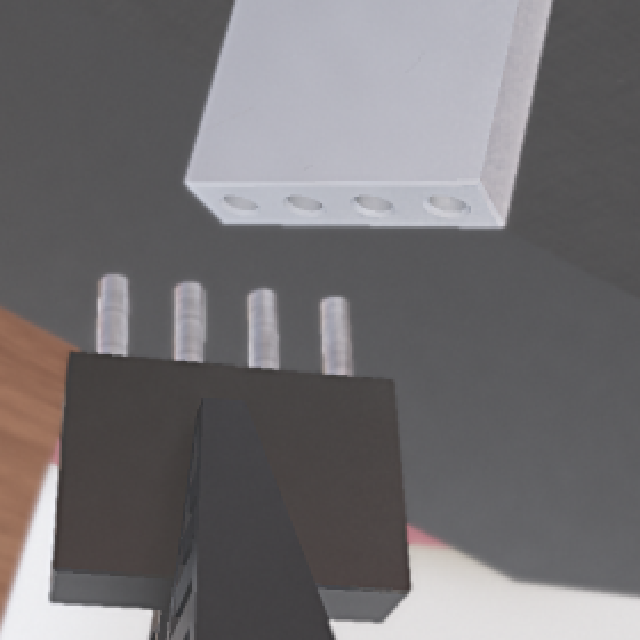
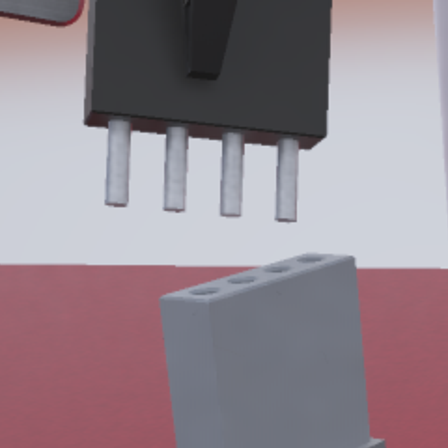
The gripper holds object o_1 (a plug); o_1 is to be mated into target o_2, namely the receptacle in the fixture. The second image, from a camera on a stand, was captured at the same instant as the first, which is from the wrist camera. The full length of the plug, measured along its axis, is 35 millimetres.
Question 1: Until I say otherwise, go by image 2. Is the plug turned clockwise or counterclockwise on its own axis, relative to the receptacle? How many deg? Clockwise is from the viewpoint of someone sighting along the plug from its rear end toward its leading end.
clockwise, 36 deg
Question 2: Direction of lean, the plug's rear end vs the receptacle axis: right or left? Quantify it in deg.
right, 8 deg
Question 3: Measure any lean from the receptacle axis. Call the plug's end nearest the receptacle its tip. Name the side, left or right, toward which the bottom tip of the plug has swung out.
left
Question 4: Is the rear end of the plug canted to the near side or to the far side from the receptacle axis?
far side
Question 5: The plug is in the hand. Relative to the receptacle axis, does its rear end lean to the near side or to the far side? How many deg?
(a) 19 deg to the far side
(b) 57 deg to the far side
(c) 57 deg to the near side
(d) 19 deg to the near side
a
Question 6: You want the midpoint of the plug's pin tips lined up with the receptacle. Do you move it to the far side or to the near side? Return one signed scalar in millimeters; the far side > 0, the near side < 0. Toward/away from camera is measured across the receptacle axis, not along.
7
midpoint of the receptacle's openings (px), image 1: (338, 206)
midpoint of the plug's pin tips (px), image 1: (226, 294)
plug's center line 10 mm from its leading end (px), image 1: (226, 373)
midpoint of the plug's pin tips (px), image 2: (202, 212)
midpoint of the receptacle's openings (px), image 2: (261, 274)
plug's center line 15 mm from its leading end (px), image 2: (206, 107)
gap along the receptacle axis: 11 mm
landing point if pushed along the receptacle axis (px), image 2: (210, 288)
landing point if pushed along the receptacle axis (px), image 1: (250, 203)
